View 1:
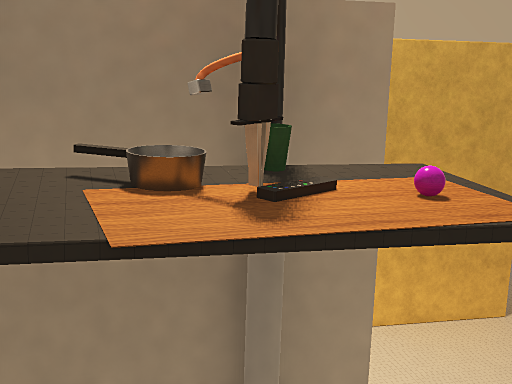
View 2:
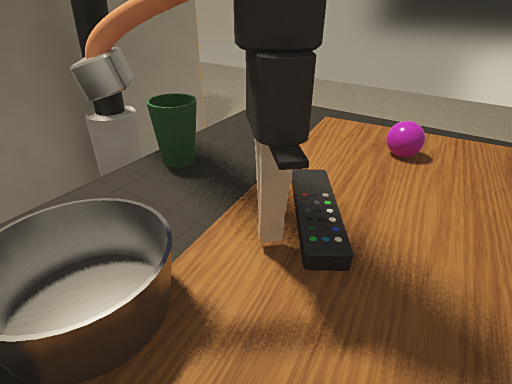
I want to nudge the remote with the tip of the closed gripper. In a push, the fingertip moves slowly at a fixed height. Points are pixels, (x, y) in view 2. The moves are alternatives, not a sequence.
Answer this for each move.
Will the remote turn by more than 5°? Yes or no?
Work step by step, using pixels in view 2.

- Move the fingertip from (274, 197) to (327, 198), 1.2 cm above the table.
Center of mass: (316, 211)
Looking along the push, its line passes 2.2 cm left of the center of mass.
Pushing on the left turns it clockwise.
Answer: Yes

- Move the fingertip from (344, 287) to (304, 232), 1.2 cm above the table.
Center of mass: (316, 211)
Looking along the push, its line passes 3.1 cm left of the center of mass.
Pushing on the left turns it clockwise.
Answer: Yes

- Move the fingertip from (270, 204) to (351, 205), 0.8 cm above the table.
Center of mass: (316, 211)
Looking along the push, its line passes 1.3 cm left of the center of mass.
Pushing on the left turns it clockwise.
Answer: Yes

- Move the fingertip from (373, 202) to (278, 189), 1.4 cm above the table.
Center of mass: (316, 211)
Looking along the push, its line passes 2.7 cm right of the center of mass.
Pushing on the right turns it counterclockwise.
Answer: Yes

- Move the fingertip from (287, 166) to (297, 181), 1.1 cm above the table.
Center of mass: (316, 211)
Looking along the push, its line passes 0.1 cm right of the center of mass.
That leaves almost no lever to turn it.
Answer: No

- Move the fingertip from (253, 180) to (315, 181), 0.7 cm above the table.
Center of mass: (316, 211)
Looking along the push, its line passes 7.0 cm left of the center of mass.
Pushing on the left turns it clockwise.
Answer: Yes

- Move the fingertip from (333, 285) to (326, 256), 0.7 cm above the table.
Center of mass: (316, 211)
The line of the push goes through the center of mass.
That leaves almost no lever to turn it.
Answer: No
